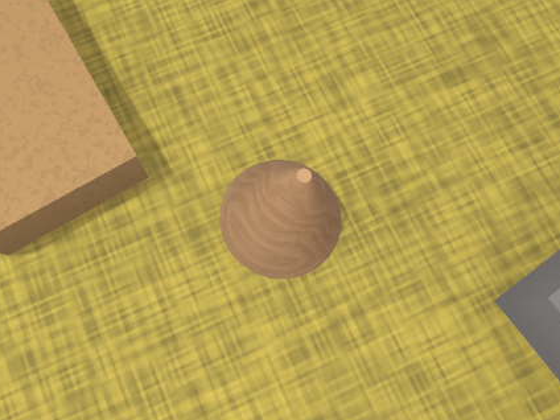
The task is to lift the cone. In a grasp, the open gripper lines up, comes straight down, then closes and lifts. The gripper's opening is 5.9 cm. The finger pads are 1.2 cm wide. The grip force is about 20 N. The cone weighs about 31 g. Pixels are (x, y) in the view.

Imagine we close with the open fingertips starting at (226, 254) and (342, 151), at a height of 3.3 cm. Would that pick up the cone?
Yes
